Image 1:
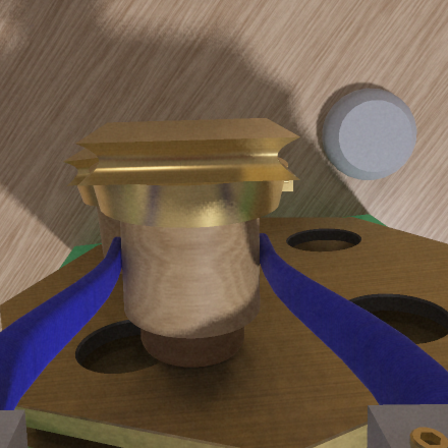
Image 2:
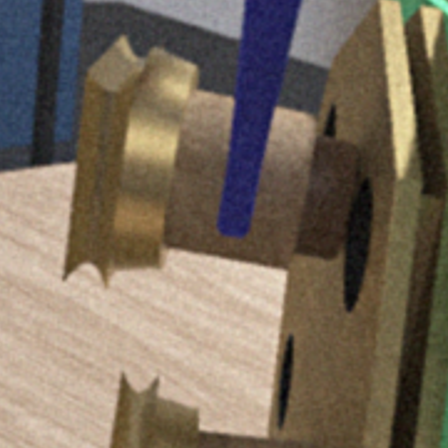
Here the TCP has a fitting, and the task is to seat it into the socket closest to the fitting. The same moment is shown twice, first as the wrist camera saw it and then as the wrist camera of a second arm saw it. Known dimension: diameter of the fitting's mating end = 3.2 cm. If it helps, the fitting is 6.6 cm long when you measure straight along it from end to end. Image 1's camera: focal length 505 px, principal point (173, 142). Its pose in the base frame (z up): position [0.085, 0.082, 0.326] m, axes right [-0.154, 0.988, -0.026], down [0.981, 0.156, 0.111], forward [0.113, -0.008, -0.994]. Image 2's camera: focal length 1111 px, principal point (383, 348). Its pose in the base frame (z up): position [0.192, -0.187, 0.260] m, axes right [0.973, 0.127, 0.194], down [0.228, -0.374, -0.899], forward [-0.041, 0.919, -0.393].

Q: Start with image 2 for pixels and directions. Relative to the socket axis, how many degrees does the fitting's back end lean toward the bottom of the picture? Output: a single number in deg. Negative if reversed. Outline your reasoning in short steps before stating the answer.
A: Leading end at (345, 202)
50 mm back along its center line: (156, 164)
If it were straight, that would be at (154, 174)
The difference has a component of 10.1 px toward the top of the picture
At about 3.92 px/mm, that's 10.1 / 3.92 = 2.6 mm
Its back end leans asin(2.6 / 50) = 3° that way, so its leading end points toward the bottom of the picture
Final answer: -3

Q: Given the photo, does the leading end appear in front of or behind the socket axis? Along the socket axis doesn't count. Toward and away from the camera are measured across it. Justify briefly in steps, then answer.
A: Image 2: leading end at (345, 202), socket at (357, 245)
Image 1: leading end at (192, 338), socket at (128, 343)
Let g be the gap along the axis, d the offset away from image 2's camera, and s the offset downward in image 2
s ≈ -10.3 mm
In image 2 it looks 4.7 mm out along the axis: 0.98 g + 0.17 d = 4.7
In image 1 it looks 19.6 mm across the axis (right is positive): 0.99 d - 0.13 s = 19.6
Solving: g = 1.6 mm, d = 18.4 mm
Final answer: Behind

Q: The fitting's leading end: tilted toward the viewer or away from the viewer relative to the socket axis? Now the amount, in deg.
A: Toward, 4°
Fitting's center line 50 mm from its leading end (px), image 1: (188, 181)
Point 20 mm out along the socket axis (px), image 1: (120, 283)
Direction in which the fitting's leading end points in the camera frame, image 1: [0.03, 0.99, 0.14]
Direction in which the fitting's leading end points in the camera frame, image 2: [0.97, 0.18, 0.14]
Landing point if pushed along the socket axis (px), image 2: (350, 203)
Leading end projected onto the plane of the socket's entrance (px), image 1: (193, 343)

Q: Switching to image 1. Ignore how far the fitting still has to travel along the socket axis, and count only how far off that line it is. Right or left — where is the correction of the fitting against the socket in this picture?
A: Left

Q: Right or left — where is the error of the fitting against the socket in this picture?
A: Right
